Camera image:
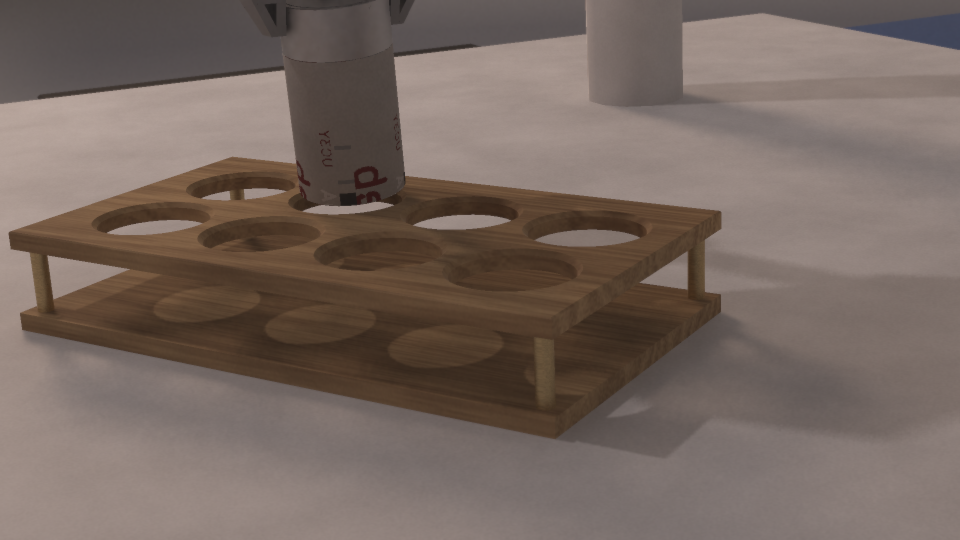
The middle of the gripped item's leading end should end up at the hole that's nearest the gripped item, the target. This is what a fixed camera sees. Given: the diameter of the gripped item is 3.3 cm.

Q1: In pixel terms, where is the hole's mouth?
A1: (347, 198)
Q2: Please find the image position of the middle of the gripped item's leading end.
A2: (352, 186)
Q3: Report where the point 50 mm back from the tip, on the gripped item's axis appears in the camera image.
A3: (335, 30)
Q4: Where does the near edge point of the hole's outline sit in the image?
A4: (348, 212)
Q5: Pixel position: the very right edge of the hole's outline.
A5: (401, 194)
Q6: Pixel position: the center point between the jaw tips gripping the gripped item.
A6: (334, 29)
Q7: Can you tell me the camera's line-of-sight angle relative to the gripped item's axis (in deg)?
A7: 69°
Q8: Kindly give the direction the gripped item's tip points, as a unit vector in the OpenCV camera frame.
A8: [0.07, 0.91, 0.41]
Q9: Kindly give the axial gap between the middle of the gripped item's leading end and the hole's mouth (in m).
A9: 0.003 m
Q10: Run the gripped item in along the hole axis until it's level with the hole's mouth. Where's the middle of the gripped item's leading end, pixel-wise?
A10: (353, 197)
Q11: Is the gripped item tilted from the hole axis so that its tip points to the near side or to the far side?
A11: Far side
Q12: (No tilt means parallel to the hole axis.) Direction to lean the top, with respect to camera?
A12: Away from the camera.
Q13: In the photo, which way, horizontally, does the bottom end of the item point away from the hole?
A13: Right
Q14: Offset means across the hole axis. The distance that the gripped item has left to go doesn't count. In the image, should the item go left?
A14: Yes
